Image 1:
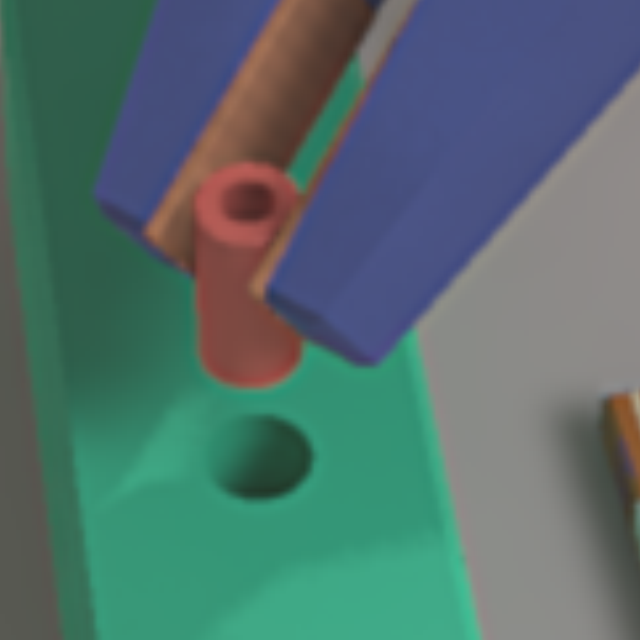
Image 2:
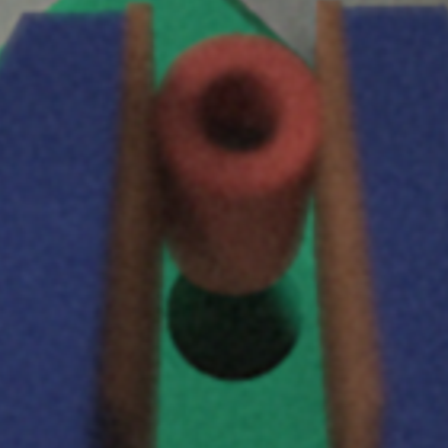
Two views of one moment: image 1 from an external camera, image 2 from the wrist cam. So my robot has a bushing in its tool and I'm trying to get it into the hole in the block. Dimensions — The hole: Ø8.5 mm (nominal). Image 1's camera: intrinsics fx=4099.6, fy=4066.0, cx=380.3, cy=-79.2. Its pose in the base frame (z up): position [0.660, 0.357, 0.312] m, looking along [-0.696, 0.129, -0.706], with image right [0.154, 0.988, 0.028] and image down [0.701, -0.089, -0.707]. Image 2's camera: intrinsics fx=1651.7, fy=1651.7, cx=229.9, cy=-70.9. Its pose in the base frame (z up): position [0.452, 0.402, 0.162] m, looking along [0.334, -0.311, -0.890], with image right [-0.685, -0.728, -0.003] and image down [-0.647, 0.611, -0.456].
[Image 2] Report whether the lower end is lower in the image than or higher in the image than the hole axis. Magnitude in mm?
Higher, 1.2 mm

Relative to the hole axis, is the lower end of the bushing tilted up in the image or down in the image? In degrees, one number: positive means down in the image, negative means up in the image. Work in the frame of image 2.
0.5
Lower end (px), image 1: (250, 347)
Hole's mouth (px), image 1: (258, 456)
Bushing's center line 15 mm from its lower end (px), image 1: (247, 214)
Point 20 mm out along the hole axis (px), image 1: (260, 289)
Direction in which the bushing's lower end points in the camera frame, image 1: [-0.01, 0.71, 0.70]
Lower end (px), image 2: (233, 222)
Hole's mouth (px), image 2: (234, 312)
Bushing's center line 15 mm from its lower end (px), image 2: (239, 121)
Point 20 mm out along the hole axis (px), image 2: (234, 212)
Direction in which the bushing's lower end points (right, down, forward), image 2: [-0.02, 0.46, 0.89]
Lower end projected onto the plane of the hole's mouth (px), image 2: (233, 292)
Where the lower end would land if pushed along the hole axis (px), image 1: (249, 467)

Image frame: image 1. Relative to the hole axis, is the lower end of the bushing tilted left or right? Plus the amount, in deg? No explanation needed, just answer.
Right, 1.2 degrees
